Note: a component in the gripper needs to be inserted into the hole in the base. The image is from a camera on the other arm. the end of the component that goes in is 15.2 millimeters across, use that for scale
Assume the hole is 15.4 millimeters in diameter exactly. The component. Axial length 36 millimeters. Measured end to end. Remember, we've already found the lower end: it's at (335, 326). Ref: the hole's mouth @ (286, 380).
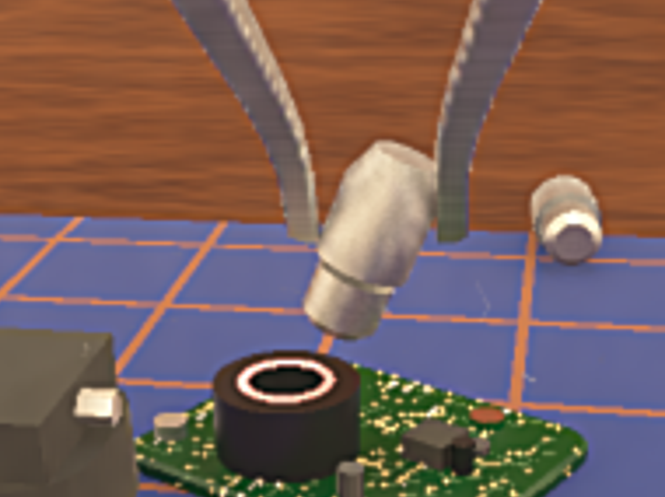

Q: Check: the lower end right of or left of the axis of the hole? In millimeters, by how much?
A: 10 mm right

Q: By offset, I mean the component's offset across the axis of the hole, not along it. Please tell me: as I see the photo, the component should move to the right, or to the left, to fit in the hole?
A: To the left

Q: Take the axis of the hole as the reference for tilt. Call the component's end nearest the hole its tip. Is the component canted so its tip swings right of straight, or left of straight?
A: Left

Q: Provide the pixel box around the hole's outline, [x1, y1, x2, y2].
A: [246, 363, 325, 397]

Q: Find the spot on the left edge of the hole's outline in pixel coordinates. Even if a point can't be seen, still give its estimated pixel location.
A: (246, 381)

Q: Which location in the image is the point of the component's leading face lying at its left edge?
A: (309, 318)

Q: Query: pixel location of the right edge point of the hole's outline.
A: (325, 379)

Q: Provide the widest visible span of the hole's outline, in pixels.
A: 78

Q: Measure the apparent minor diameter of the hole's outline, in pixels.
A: 33

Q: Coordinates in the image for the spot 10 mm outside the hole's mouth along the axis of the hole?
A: (284, 333)

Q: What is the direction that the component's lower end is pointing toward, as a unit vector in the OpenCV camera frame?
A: [-0.34, 0.84, 0.42]

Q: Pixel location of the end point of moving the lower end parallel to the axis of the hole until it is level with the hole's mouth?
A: (336, 378)
